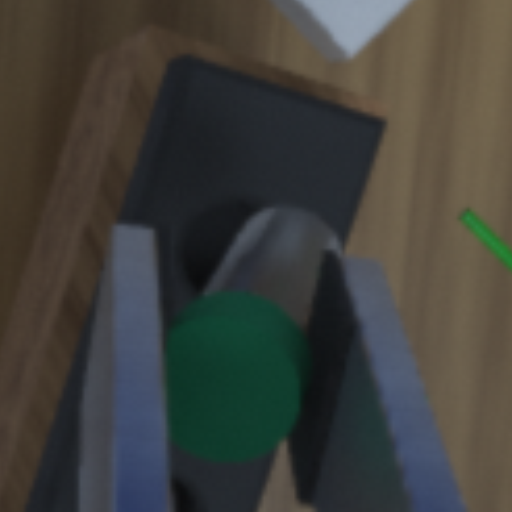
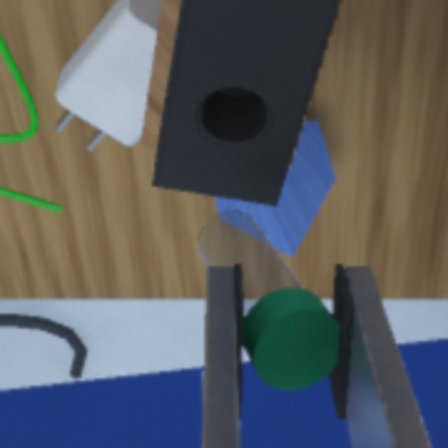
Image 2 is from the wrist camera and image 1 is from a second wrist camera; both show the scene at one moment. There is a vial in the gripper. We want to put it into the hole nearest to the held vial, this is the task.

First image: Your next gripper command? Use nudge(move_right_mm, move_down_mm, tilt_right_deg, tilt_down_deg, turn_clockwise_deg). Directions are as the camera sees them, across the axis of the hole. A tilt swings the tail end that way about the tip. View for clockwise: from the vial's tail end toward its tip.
nudge(-0.3, 2.1, 20, -14, 0)
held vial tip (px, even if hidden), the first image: (288,254)
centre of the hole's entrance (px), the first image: (235,255)
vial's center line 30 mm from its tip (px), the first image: (240,352)
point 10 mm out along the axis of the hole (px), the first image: (249,260)
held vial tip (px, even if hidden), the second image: (227,237)
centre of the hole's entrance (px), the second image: (233,118)
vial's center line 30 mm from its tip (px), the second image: (279,319)
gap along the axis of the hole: 0.033 m
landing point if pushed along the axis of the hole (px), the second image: (233,127)
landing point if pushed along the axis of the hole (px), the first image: (238,238)

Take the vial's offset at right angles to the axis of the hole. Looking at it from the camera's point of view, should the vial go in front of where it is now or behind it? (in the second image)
front
